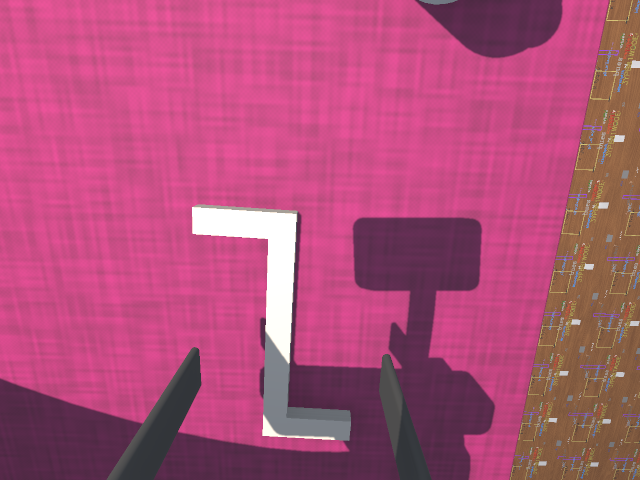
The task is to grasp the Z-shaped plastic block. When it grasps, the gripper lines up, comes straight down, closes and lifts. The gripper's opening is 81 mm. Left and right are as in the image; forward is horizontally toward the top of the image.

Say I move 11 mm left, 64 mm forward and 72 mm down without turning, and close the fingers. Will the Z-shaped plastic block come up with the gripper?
No

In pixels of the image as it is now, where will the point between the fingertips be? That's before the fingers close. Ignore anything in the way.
(280, 204)

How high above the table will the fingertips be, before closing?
7 mm

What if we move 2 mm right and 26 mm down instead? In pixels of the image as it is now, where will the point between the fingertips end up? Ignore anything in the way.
(298, 338)

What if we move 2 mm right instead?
(295, 369)

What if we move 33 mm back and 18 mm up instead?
(289, 463)

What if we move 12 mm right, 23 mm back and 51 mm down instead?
(318, 351)

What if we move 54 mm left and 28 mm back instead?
(177, 420)

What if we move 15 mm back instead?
(291, 397)

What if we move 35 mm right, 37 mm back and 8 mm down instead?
(363, 424)

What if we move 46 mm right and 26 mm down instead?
(382, 339)
